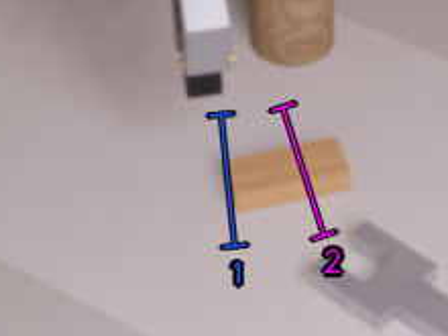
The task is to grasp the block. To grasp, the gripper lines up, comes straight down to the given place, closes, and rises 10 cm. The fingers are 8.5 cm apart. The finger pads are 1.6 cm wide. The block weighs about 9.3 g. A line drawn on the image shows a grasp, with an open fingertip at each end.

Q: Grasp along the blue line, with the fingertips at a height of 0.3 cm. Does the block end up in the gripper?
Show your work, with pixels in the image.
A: Open fingertips: (221, 114) and (234, 246)
Way in: clear.
The fingers overlap it by 1.0 cm from their tips.
Width at the pads: 2.3 cm
Once gripped, the pads press on it head-on.
Weight: about 9.3 g
Center of mass: (286, 174), 2.5 cm horizontally from the middle of where it's gripped
The pads can hold that.
Answer: Yes
